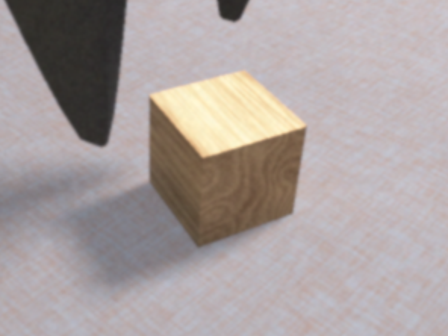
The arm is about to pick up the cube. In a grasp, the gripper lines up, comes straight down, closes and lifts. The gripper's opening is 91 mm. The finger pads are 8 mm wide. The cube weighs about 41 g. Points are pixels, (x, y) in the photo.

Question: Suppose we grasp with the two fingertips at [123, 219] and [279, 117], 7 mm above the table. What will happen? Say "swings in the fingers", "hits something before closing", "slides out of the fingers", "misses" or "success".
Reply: success
